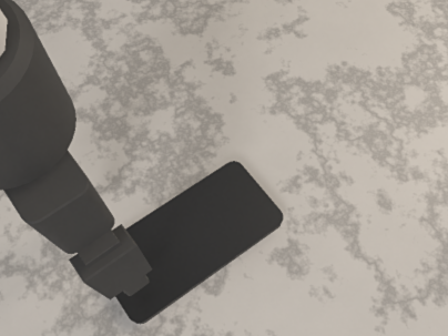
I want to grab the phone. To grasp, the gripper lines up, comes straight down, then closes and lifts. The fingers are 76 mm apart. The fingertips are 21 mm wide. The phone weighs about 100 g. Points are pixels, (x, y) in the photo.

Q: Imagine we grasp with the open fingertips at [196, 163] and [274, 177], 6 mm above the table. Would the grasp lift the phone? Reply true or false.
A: false
